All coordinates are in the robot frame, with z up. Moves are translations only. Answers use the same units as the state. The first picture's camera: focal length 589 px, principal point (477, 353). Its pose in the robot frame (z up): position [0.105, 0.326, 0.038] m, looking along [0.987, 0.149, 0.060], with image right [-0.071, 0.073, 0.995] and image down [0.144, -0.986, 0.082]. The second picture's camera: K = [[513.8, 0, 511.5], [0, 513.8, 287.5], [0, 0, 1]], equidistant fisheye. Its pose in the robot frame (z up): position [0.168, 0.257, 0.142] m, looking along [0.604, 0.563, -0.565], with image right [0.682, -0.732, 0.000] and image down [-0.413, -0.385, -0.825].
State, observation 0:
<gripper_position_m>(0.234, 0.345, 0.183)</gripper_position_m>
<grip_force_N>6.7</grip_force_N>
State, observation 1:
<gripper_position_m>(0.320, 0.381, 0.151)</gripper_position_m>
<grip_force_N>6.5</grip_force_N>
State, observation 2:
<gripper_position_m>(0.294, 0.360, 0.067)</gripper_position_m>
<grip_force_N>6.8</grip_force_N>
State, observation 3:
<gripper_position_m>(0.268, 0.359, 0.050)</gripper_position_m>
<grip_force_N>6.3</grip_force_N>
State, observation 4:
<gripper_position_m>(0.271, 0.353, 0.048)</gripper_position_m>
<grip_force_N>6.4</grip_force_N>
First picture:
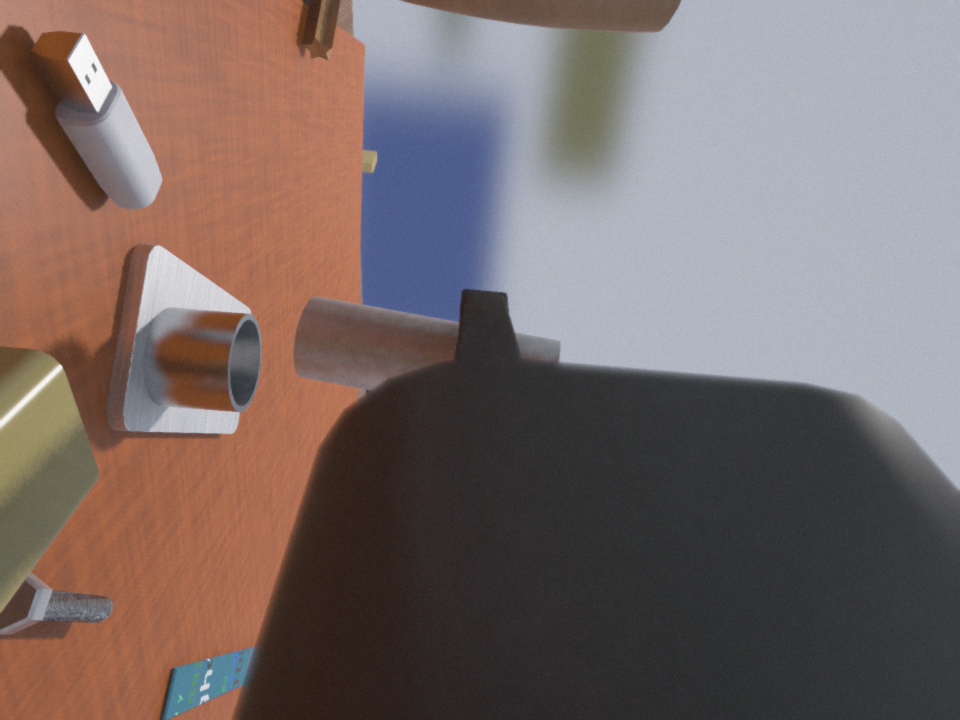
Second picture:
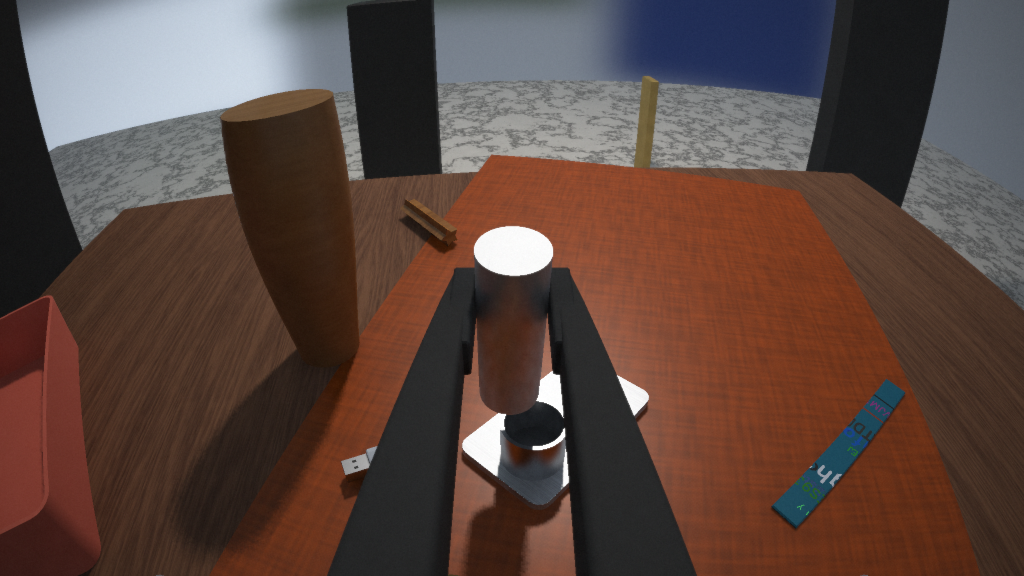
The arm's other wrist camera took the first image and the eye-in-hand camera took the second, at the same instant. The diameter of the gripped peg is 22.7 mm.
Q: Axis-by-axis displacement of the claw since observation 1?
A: (-0.049, -0.028, -0.103)
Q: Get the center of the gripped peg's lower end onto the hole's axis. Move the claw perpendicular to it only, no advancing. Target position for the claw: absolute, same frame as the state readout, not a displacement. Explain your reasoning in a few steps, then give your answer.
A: Now at (0.271, 0.353, 0.048)
Move by (0.006, -0.008, 0.000)
x: 0.271 + 0.006 = 0.277
y: 0.353 - 0.008 = 0.345
z: 0.048 + 0.000 = 0.048
So: (0.277, 0.345, 0.048)
